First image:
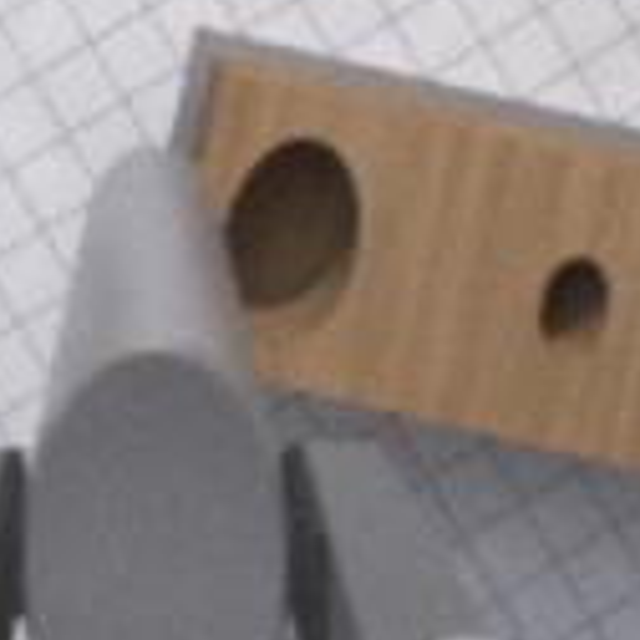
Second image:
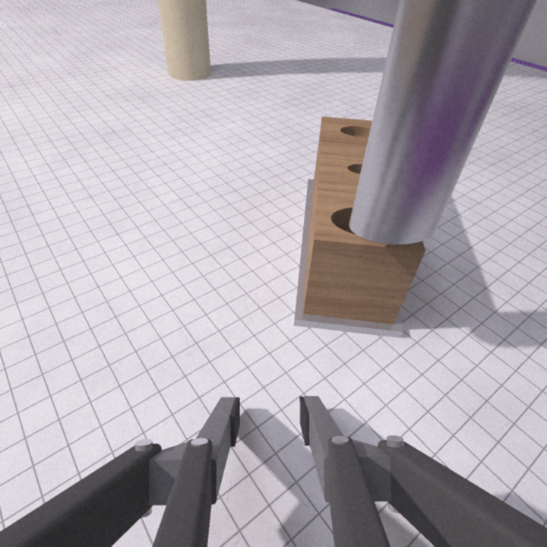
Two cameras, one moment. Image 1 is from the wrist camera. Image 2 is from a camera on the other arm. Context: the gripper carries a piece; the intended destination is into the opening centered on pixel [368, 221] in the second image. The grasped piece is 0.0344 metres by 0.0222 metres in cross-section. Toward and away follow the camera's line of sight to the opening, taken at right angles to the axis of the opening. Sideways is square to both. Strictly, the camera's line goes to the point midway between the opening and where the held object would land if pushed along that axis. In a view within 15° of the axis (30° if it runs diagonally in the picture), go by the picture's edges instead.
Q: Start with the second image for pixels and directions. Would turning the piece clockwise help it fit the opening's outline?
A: Yes.
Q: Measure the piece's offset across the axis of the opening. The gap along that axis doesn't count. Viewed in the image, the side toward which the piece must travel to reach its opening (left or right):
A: Left
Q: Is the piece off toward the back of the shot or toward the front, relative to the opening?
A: Toward the front
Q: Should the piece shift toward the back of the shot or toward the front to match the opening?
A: Toward the back
